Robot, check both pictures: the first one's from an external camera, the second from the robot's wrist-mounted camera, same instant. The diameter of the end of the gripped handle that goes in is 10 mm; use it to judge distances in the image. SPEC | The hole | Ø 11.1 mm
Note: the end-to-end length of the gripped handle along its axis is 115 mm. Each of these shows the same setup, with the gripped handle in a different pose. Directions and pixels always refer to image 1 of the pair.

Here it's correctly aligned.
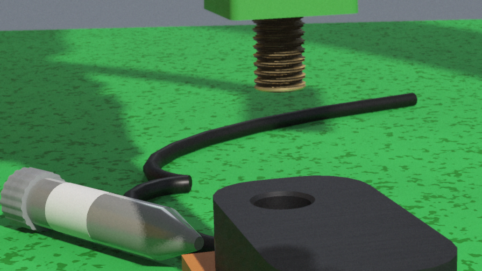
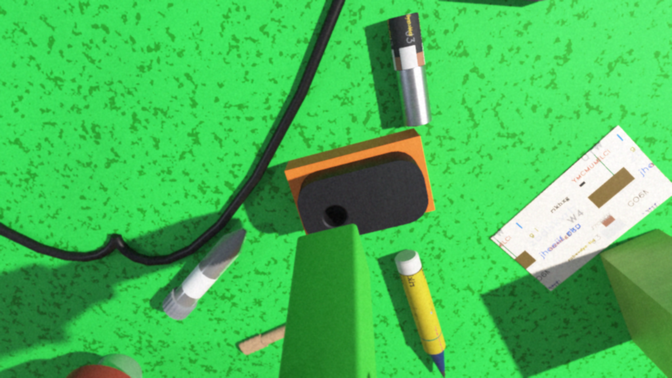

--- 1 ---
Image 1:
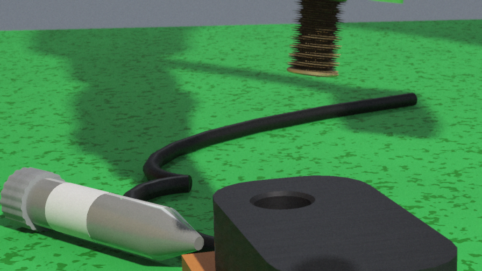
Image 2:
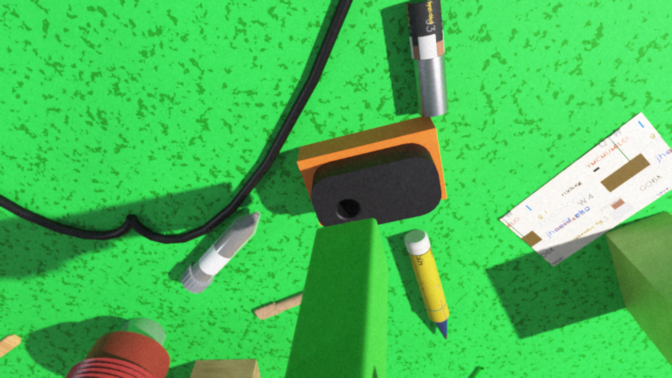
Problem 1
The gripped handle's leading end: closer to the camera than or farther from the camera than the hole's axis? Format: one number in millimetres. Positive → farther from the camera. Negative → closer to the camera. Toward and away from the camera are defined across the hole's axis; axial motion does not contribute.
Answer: -2
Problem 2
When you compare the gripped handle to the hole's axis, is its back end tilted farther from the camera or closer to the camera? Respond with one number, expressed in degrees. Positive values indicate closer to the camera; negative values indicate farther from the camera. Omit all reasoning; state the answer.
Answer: -5
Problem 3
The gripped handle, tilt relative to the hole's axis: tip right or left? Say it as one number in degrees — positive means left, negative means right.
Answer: 7
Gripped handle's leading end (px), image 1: [312, 74]
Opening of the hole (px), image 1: [282, 200]
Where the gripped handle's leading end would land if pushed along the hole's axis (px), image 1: [314, 202]
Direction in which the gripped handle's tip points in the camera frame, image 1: [-0.10, 0.98, 0.14]
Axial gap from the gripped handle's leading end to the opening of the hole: 25 mm

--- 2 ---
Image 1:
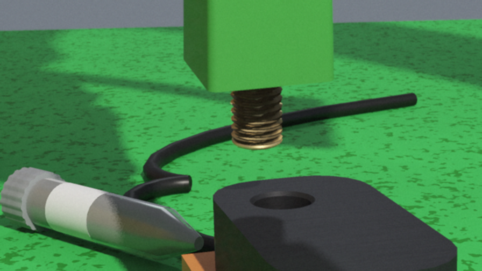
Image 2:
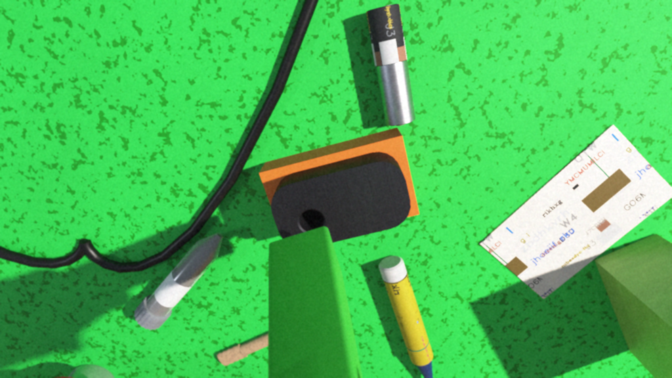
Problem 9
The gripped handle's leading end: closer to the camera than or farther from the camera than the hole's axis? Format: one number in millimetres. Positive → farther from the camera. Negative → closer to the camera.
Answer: 2
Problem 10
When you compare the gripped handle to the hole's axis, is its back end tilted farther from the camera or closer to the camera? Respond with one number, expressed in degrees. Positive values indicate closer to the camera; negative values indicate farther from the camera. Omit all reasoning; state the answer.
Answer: 8
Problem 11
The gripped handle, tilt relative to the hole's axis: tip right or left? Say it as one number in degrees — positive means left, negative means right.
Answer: 1
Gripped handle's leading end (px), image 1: [256, 141]
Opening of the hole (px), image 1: [282, 200]
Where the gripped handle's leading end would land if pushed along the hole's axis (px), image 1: [258, 197]
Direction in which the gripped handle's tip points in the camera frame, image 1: [0.02, 0.94, 0.35]
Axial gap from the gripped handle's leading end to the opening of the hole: 11 mm
